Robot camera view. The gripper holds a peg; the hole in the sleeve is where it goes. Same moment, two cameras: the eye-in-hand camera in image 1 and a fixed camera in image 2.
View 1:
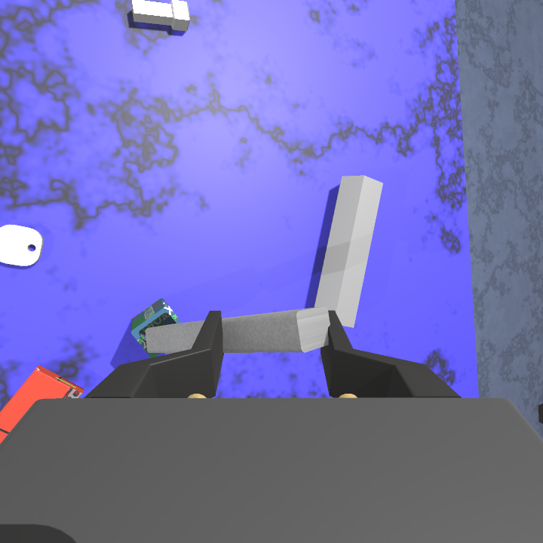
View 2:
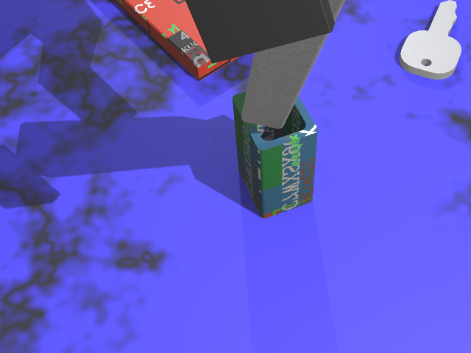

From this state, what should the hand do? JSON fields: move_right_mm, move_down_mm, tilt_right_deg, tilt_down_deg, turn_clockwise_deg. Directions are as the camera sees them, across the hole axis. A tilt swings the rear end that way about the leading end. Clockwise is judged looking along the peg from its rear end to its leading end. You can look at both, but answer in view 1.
{"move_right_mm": -0.3, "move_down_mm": -2.0, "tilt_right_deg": -24, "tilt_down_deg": 11, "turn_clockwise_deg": -32}

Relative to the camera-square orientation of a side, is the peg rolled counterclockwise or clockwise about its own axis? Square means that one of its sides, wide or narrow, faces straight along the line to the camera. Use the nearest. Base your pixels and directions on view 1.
Counterclockwise
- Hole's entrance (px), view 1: [160, 331]
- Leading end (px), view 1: [161, 338]
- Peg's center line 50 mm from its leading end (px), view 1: [219, 334]
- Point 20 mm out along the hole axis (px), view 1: [163, 339]
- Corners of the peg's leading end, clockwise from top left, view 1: [144, 328], [175, 323], [177, 347], [147, 353]
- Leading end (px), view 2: [267, 97]
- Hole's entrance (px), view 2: [274, 113]
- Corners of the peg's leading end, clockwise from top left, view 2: [251, 65], [293, 74], [283, 129], [240, 120]
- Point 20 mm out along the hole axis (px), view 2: [273, 66]
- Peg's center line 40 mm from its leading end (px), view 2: [282, 51]
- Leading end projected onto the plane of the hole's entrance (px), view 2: [267, 113]
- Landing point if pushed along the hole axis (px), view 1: [160, 335]
